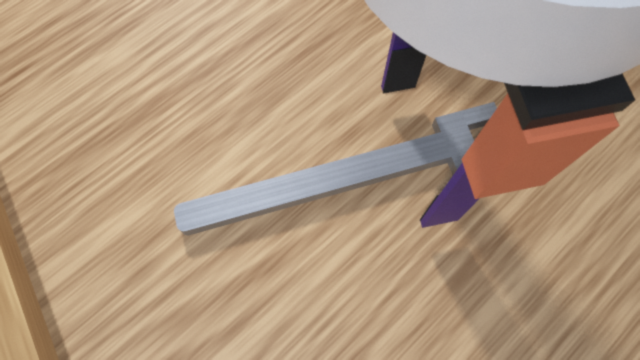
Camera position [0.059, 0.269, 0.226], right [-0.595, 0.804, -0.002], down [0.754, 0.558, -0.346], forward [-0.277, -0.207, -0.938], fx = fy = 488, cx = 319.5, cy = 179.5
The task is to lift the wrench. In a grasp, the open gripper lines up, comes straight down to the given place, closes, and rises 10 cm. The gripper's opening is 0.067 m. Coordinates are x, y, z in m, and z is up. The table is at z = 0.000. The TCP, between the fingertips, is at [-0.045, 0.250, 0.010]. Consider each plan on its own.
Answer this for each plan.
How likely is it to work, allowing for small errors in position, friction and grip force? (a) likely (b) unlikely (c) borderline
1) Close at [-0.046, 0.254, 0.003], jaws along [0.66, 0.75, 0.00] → a
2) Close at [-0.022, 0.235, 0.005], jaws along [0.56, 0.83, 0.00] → a
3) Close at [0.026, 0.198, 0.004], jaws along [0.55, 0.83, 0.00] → a
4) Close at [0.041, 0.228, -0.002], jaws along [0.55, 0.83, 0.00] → b
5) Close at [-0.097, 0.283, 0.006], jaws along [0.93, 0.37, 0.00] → b
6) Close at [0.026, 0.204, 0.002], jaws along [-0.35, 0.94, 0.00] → c
